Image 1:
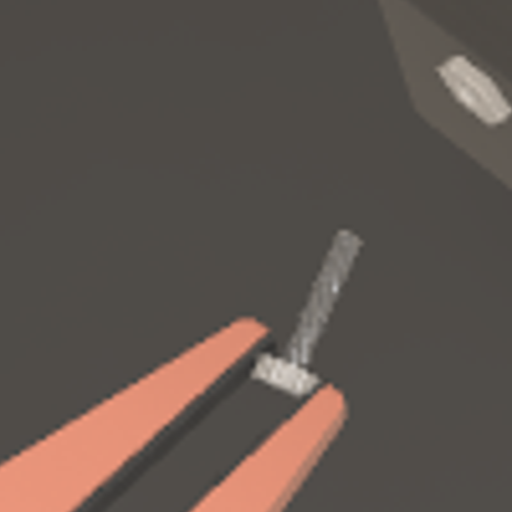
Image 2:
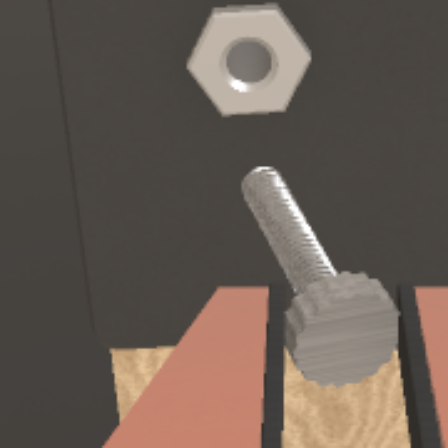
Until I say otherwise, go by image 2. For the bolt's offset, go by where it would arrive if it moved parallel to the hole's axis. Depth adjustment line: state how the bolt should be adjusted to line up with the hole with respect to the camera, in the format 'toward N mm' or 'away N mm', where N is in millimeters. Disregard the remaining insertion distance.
toward 1.7 mm

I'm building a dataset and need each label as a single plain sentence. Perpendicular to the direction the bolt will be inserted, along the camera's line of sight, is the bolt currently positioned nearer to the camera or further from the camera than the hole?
It is positioned further from the camera.

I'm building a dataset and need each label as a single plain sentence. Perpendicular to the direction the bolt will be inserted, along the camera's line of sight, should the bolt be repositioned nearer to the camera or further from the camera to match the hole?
It should be repositioned nearer to the camera.

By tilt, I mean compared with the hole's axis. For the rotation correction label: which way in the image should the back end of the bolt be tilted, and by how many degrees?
Left, 19°

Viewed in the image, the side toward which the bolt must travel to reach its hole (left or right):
Left

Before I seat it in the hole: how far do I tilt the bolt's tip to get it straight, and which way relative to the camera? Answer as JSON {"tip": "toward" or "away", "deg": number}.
{"tip": "away", "deg": 9}

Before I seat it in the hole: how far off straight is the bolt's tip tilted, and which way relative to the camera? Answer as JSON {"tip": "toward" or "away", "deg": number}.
{"tip": "toward", "deg": 9}
